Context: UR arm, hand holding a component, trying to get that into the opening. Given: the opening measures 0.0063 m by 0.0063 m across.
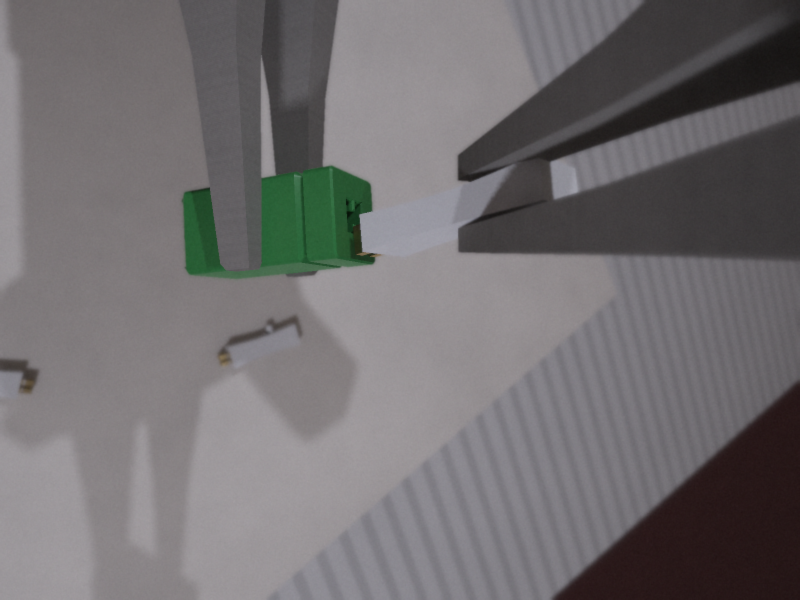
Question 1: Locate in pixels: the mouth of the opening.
[355, 217]

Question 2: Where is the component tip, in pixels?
[363, 242]

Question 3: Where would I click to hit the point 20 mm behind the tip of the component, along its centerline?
[445, 217]

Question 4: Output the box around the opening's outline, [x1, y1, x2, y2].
[346, 198, 363, 235]

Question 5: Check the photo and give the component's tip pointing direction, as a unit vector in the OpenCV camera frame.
[-0.74, 0.15, 0.66]

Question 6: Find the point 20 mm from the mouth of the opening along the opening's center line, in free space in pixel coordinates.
[454, 203]

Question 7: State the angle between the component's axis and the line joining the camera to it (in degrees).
47

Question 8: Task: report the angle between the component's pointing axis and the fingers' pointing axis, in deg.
28

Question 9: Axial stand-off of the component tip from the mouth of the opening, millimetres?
1.1 mm

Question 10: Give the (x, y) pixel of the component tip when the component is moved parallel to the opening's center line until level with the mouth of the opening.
[358, 242]

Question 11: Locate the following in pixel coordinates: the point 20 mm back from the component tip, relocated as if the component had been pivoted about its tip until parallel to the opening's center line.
[463, 229]

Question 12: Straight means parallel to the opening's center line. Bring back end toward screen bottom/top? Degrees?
Toward screen bottom, 7°

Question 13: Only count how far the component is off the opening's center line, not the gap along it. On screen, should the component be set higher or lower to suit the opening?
higher

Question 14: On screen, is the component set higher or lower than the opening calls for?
lower

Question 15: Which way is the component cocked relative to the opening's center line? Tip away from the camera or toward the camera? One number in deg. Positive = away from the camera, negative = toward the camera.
18

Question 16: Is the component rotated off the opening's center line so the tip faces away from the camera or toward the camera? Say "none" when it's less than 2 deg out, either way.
Away
